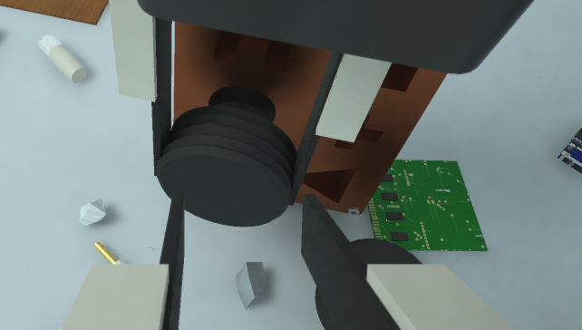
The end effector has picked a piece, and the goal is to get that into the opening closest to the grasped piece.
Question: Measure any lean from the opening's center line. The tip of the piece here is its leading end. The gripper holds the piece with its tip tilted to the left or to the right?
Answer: The tip is tilted to the right.
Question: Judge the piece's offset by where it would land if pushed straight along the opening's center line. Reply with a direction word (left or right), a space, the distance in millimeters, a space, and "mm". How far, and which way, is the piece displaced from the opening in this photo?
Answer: right 1 mm
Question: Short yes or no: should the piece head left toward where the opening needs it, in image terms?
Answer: Yes
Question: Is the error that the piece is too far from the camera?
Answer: No
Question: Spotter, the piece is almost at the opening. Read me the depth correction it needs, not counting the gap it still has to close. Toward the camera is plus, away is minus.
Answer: -5 mm
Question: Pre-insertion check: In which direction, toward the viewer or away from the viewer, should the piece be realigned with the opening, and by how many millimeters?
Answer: Away from the viewer, 5 mm
